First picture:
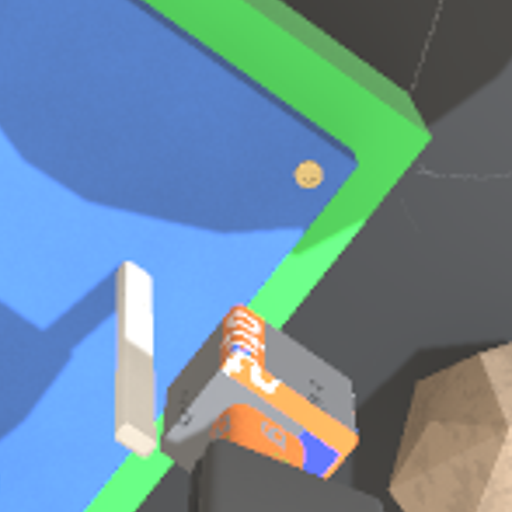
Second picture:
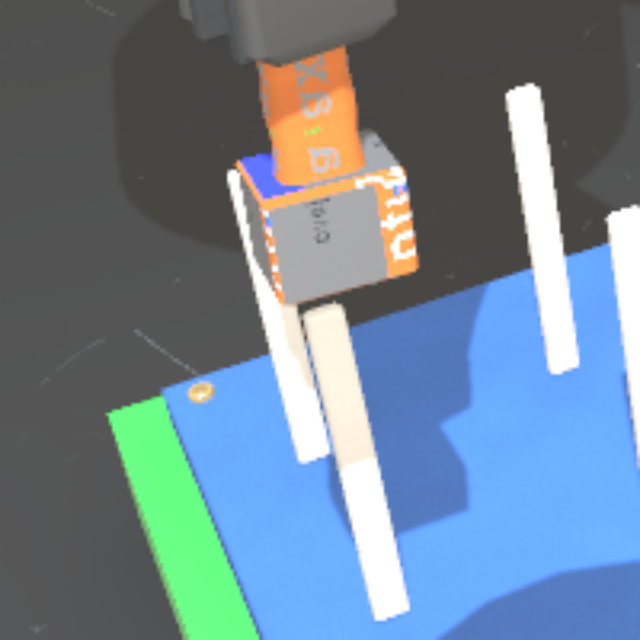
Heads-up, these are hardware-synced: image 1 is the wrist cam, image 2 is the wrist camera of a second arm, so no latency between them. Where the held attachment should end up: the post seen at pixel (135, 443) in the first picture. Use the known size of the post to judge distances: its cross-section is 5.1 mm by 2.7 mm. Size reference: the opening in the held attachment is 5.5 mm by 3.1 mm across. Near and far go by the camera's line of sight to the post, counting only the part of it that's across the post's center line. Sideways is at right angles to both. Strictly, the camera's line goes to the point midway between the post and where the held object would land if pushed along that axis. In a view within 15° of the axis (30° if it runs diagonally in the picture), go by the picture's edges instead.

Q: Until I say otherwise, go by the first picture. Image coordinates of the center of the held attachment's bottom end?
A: [259, 387]
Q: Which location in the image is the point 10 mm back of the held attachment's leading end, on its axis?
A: [258, 431]
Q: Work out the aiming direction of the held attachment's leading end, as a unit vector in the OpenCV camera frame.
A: [0.01, -0.23, 0.97]
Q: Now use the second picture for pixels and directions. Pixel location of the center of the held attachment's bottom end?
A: [335, 263]
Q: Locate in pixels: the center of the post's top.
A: [322, 309]
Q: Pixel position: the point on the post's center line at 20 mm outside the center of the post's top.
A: [292, 179]
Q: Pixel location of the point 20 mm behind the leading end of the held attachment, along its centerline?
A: [310, 109]
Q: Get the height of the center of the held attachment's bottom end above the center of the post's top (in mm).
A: 20.4 mm
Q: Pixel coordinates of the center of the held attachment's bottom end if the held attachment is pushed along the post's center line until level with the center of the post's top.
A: [366, 400]
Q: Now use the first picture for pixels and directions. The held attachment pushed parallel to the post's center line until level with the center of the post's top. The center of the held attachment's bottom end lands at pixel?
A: [246, 312]
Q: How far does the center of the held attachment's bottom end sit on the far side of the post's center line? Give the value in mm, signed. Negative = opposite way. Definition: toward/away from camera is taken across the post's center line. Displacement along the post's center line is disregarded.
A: -15.7
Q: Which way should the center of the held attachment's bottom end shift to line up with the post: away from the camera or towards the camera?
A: Away
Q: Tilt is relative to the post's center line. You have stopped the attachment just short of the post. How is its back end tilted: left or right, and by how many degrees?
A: Left, 5°
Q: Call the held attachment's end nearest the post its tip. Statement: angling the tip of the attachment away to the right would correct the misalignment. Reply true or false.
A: false
